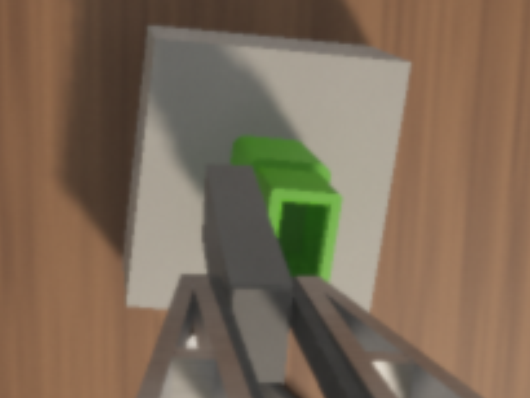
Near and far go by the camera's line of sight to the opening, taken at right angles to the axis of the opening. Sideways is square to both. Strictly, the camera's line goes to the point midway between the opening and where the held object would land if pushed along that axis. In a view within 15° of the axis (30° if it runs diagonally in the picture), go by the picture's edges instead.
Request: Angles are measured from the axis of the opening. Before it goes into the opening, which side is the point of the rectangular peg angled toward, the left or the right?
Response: It's angled toward the right.
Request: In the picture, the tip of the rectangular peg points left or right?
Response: right
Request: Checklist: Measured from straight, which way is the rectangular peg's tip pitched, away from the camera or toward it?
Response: The tip is pitched 3° toward the camera.
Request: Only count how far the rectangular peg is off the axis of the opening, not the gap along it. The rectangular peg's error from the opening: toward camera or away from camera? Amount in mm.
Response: Toward camera, 16 mm.
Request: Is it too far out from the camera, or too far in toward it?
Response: Too far in toward the camera, 16 mm.
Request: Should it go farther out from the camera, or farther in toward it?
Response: Farther out from the camera, 16 mm.
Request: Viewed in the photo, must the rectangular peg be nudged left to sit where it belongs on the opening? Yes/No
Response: No
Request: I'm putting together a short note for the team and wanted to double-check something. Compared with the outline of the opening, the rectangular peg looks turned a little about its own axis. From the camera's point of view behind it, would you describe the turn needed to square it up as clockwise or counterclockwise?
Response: Clockwise
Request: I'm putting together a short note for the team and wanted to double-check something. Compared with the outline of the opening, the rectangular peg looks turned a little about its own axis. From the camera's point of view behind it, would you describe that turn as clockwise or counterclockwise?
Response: Counterclockwise
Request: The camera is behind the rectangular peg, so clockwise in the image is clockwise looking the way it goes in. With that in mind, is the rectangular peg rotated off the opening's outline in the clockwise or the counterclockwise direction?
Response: It's rotated off in the counterclockwise direction.
